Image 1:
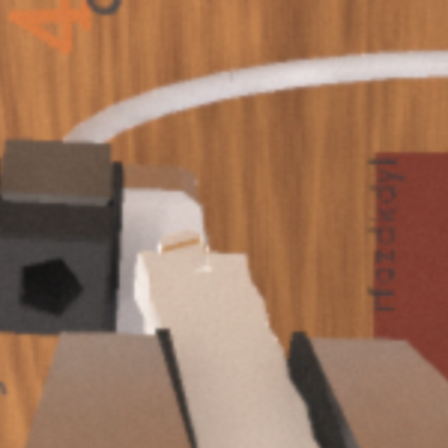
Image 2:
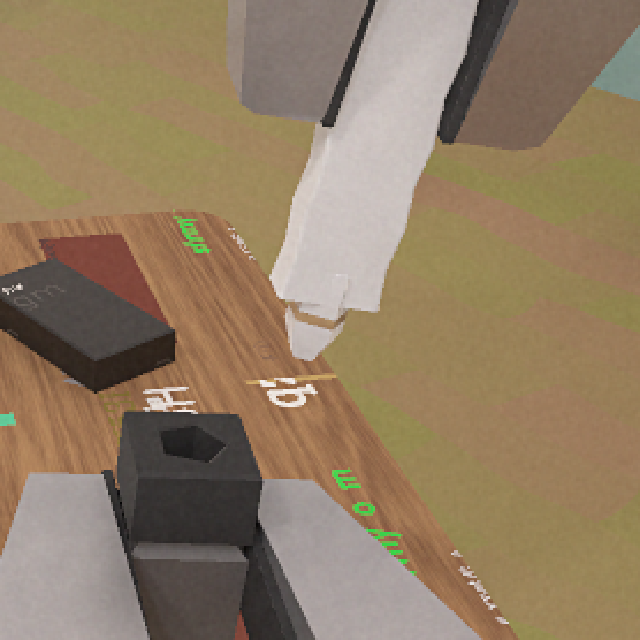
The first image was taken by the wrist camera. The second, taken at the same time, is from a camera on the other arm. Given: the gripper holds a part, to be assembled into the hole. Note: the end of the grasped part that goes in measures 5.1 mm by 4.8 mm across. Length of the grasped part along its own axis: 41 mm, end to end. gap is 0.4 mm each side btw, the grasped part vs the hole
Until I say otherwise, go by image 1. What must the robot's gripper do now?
Swing the part's back end 6.2° left, pivoting on its leading end. Shift the part 0.0112 m left and 0.0067 m away from the camera. Then guide it straight in.
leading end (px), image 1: (178, 243)
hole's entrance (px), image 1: (49, 288)
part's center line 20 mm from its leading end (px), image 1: (217, 361)
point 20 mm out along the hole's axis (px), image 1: (42, 403)
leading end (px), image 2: (303, 354)
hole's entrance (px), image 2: (191, 441)
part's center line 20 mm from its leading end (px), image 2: (369, 148)
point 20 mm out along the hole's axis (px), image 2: (223, 232)
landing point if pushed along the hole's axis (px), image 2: (294, 399)
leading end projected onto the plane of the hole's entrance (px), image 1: (176, 219)
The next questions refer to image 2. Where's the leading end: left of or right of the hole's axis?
right
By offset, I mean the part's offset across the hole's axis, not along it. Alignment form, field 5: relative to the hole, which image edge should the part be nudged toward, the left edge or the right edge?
Left edge
